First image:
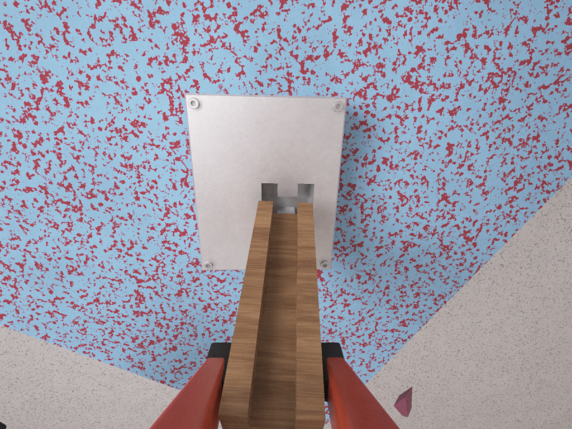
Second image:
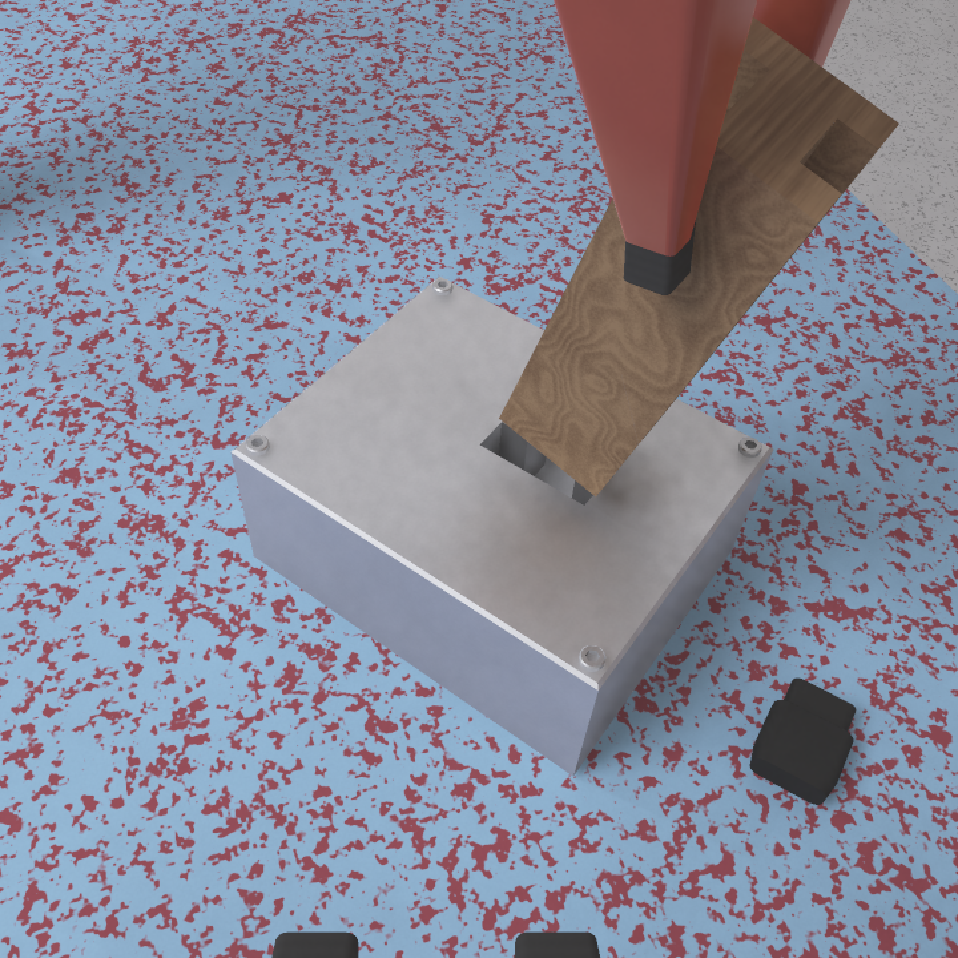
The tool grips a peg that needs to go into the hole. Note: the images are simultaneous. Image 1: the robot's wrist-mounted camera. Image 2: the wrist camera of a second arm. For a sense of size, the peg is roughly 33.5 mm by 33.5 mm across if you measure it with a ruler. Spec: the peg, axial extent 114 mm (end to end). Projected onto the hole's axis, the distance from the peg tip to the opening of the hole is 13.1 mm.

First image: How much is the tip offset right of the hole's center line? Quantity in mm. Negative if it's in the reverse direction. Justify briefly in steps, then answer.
Tip at (284, 222), hole at (287, 208)
Gap along the axis ≈ 13.1 mm
Pushed straight in, it lands at (284, 214)
Its miss has a component of 4.0 px left
Scale that way ≈ 1.45 px/mm
Offset = 4.0 / 1.45 = 2.8 mm
Final answer: -2.8
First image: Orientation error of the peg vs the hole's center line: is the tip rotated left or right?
right
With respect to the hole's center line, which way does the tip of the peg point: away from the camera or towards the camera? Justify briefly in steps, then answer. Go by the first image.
Tip at (284, 222)
50 mm back along its center line: (281, 284)
If it were straight, that would be at (289, 263)
The difference has a component of 22.4 px away from the camera
At about 1.68 px/mm, that's 22.4 / 1.68 = 13.3 mm
Its tail end leans asin(13.3 / 50) = 15° that way, so its tip points towards the camera
Final answer: towards
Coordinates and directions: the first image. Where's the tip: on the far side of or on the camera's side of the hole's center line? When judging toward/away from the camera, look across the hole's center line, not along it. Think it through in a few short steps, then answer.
The first image: tip at (284, 222), hole at (287, 208)
The second image: tip at (581, 418), hole at (565, 436)
Let g be the gap along the axis, d the offset away from the first image's camera, and s the offset to the right in the first image
s ≈ -2.7 mm
In the first image it looks 9.0 mm out along the axis: 0.36 g + 0.93 d + 0.02 s = 9.0
In the second image it looks 5.8 mm out along the axis: 0.67 g - 0.23 d + 0.71 s = 5.8
Solving: g = 13.1 mm, d = 4.7 mm
Final answer: far side
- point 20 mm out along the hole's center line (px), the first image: (288, 219)
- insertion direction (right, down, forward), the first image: [-0.05, -0.38, 0.93]
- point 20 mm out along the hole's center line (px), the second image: (573, 388)
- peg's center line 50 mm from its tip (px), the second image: (649, 316)
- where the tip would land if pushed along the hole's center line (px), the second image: (575, 449)
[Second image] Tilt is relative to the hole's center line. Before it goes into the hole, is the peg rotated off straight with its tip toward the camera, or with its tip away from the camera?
It's rotated with its tip away from the camera.
